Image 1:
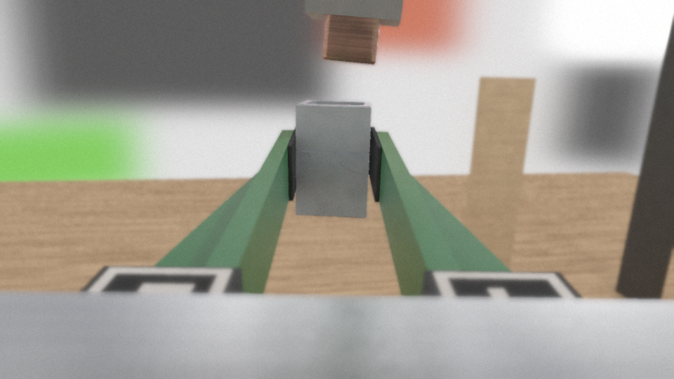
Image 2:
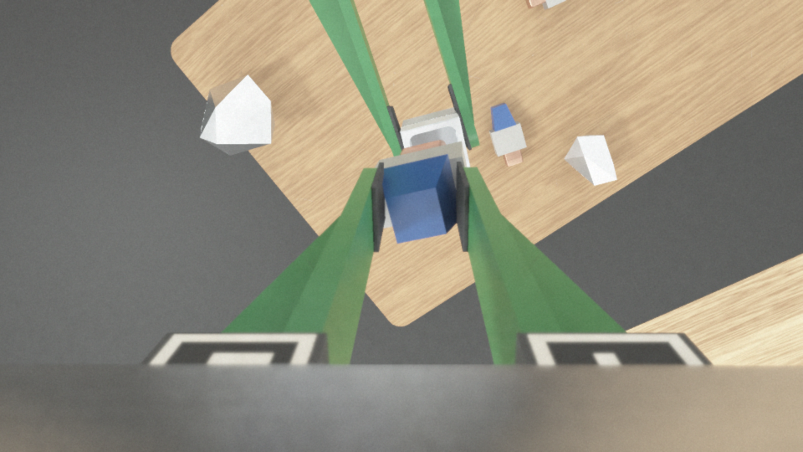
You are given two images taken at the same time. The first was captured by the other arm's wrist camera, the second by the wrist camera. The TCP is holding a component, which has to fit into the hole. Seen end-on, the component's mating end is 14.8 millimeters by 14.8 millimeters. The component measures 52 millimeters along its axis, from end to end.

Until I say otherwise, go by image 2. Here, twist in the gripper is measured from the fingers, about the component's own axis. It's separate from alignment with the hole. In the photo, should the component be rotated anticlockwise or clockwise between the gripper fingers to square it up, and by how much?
It should be rotated 13° clockwise between the fingers.
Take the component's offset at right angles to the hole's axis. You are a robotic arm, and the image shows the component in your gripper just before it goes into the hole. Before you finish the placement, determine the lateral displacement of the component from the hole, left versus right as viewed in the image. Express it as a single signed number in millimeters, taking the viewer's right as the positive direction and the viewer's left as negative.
-3.2 mm
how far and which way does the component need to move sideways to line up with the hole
3.2 mm right
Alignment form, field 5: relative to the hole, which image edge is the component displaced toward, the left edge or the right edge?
Left edge
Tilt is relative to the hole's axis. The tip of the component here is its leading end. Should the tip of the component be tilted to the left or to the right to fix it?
The tip should be tilted to the left.
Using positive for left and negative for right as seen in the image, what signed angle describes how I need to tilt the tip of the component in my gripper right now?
4°
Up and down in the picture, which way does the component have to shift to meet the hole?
Up
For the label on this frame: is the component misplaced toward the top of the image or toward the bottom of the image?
Bottom
